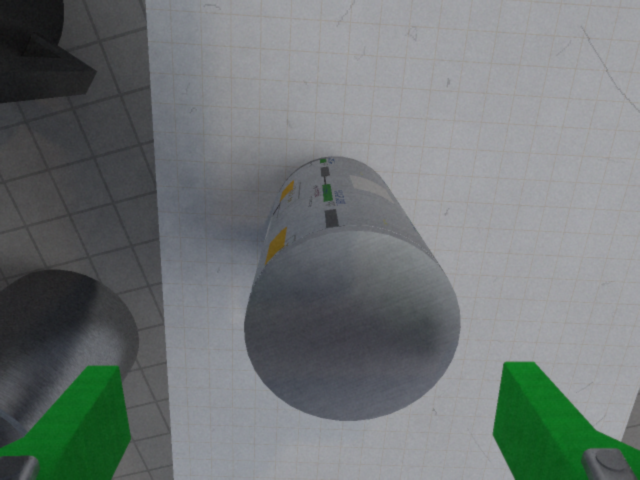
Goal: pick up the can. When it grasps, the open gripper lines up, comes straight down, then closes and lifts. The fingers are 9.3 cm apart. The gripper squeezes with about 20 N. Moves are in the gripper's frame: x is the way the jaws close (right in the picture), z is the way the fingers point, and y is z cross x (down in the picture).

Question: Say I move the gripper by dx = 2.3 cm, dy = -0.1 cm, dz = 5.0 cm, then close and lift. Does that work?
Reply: Yes.

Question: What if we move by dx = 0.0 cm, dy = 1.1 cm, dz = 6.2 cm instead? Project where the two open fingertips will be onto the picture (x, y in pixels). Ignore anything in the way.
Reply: (189, 320) and (434, 318)

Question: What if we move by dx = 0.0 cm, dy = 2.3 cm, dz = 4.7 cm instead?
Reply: (182, 368) and (441, 365)
